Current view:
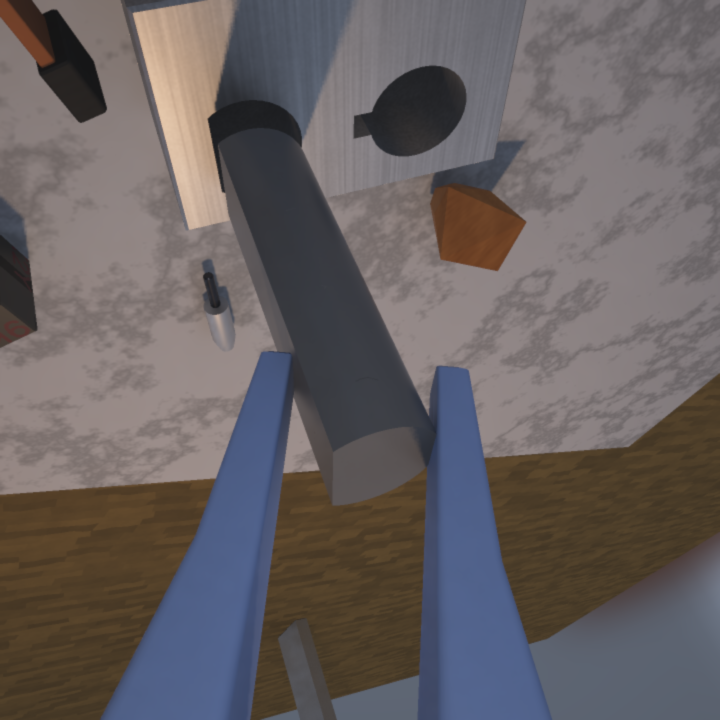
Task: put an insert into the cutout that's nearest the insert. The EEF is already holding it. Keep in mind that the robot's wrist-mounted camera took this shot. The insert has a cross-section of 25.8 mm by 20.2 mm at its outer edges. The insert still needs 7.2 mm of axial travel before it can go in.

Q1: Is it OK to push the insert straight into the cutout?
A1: No. Move the insert 1 mm right and 1 mm toward the camera. Then slide it straight in.
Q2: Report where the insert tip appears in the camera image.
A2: x=254, y=175
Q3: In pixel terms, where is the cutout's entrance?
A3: x=247, y=150
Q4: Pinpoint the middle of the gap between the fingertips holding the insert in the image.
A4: x=363, y=373
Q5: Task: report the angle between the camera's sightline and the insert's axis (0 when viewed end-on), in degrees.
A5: 41°
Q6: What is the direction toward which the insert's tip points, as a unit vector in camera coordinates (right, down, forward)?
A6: [-0.34, -0.78, 0.53]
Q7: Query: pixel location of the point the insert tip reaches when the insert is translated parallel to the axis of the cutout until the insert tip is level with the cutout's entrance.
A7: x=246, y=155
